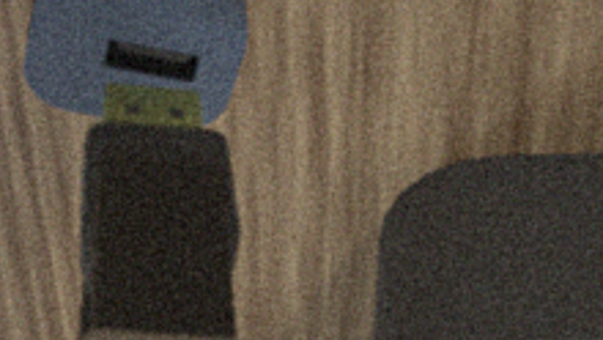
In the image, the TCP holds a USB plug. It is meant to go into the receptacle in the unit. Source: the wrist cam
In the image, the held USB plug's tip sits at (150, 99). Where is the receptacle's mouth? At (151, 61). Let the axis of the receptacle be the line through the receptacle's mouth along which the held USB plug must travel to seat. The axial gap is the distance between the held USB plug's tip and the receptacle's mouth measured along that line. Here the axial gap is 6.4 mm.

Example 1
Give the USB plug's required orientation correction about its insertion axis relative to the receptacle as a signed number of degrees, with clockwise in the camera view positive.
4°
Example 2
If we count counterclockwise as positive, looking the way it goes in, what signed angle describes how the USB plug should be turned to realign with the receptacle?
-4°
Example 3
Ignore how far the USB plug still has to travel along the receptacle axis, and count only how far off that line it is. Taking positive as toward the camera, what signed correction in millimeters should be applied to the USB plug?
+1.2 mm
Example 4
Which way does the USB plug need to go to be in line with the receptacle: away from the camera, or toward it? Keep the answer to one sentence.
It needs to go toward the camera.
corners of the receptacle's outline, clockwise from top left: (109, 38), (201, 56), (193, 83), (102, 66)
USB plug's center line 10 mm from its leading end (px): (153, 146)
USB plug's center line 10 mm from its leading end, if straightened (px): (146, 151)
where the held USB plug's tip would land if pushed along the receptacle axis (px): (152, 68)
